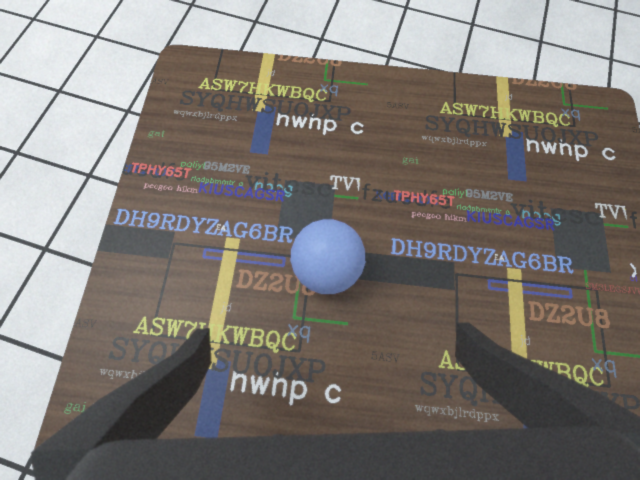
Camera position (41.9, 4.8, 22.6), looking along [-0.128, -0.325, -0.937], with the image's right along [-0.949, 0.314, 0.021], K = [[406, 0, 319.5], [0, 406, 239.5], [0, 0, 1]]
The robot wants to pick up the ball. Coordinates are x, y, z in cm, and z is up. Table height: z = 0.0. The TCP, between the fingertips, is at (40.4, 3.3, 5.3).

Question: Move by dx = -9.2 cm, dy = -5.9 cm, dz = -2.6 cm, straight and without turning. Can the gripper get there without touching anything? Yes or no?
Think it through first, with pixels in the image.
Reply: Path of the gripper's tip: (334, 342) to (454, 190)
Height above the table: 5.3 cm to 2.7 cm
After 6.5 cm, a finger hits the ball at (308, 258).
Answer: No

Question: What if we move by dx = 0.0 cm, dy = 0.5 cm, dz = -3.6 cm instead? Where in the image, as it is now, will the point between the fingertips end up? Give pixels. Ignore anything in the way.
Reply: (333, 361)

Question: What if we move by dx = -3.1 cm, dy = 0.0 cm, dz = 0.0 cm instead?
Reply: (403, 320)

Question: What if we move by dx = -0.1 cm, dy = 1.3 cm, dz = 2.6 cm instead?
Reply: (353, 370)

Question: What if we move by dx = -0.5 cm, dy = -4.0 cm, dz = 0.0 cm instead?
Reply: (316, 252)
